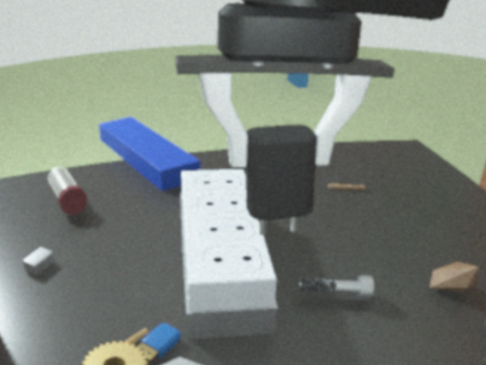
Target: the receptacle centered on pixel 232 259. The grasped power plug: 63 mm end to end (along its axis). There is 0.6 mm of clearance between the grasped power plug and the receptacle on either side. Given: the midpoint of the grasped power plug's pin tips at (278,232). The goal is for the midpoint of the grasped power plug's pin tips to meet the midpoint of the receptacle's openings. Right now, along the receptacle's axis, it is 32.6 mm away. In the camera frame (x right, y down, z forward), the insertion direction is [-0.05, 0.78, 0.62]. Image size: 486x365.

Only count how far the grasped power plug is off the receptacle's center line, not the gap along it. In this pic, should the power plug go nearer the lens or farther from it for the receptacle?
Farther
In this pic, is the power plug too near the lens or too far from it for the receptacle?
Too near
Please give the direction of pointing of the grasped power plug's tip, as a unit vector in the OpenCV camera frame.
[0.01, 0.78, 0.63]
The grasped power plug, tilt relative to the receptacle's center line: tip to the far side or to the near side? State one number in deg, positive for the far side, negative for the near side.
0.7
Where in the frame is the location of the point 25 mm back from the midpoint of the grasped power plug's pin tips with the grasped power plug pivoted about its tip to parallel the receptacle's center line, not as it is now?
(282,194)
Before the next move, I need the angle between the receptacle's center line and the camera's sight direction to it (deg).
54.4
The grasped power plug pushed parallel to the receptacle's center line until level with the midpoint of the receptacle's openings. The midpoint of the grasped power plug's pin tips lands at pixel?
(274,276)
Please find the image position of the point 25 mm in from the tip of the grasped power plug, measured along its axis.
(279,194)
